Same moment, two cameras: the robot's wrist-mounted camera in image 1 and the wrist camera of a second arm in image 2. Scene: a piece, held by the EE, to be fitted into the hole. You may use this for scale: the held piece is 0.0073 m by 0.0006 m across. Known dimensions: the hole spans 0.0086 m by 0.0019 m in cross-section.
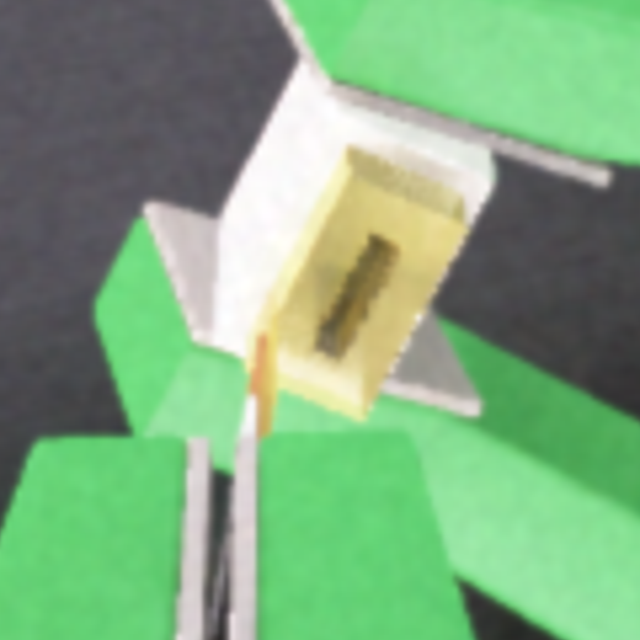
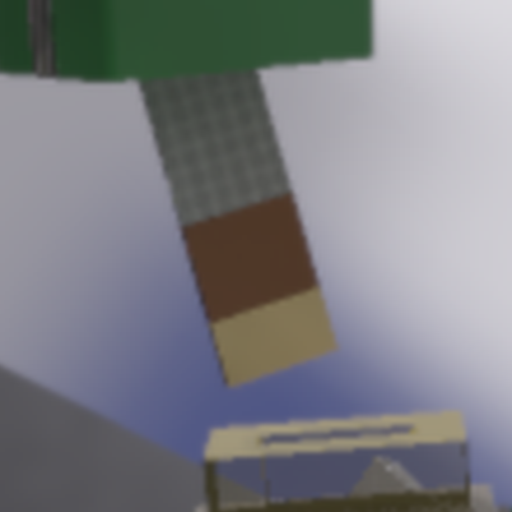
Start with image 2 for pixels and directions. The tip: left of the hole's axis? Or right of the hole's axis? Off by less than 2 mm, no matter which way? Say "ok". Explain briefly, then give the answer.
Tip at (282, 368), hole at (336, 434)
Gap along the axis ≈ 3.3 mm
Pushed straight in, it lands at (287, 422)
Its miss has a component of 48.3 px left
Scale that way ≈ 17.09 px/mm
Offset = 48.3 / 17.09 = 2.8 mm
=> left
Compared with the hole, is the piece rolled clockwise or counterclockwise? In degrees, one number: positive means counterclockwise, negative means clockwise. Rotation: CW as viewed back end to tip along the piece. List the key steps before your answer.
Across its tip, its midline runs from (227, 388) to (336, 349)
Matched to the hole, that would run from (223, 384) to (342, 352)
So it's rolled about 26° counterclockwise
=> 26
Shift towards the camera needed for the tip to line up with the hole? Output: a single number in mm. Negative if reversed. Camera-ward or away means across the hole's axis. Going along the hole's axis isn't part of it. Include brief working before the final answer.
Image 2: tip at (282, 368), hole at (336, 434)
Image 1: tip at (271, 339), hole at (355, 300)
Let g be the gap along the axis, d the offset away from image 2's camera, and s the offset to the right in image 2
s ≈ -2.8 mm
In image 2 it looks 4.2 mm out along the axis: 0.98 g + 0.22 d = 4.2
In image 1 it looks -5.2 mm across the axis (right is positive): -0.9 d + 0.44 s = -5.2
Solving: g = 3.3 mm, d = 4.4 mm
=> 4.4
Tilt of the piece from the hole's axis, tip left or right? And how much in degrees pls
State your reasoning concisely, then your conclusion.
Tip at (282, 368)
10 mm back along its center line: (236, 209)
If it were straight, that would be at (270, 203)
The difference has a component of 33.6 px left
At about 17.05 px/mm, that's 33.6 / 17.05 = 2.0 mm
Its back end leans asin(2.0 / 10) = 12° that way, so its tip points right
=> right, 12 deg
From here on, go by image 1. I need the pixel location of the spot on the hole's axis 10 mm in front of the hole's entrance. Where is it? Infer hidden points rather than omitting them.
(360, 378)
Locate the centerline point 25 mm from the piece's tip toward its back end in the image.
(223, 632)
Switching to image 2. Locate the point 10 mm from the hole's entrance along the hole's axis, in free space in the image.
(323, 265)
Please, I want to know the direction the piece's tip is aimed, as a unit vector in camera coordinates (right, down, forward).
[0.26, 0.96, 0.11]
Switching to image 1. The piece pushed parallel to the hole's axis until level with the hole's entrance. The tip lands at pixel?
(272, 314)
